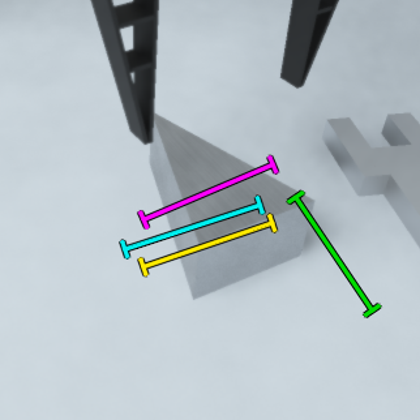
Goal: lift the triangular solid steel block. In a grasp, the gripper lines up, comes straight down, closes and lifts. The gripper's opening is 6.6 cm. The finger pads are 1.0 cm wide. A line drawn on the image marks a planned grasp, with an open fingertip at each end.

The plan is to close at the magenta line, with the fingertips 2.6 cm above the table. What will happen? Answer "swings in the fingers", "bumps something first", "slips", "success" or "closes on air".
success
